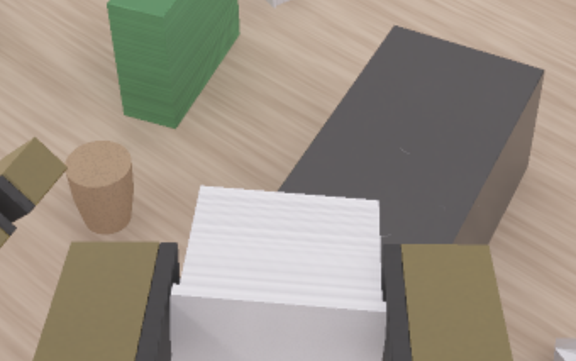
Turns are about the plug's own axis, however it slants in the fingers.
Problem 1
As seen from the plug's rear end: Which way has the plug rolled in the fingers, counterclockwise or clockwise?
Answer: clockwise
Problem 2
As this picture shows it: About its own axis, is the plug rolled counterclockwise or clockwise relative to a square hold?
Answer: clockwise
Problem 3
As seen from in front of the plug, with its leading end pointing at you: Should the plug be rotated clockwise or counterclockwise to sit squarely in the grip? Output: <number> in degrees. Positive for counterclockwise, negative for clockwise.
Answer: -4
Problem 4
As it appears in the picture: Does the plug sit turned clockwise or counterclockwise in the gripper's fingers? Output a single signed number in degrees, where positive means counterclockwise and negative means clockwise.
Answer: -4
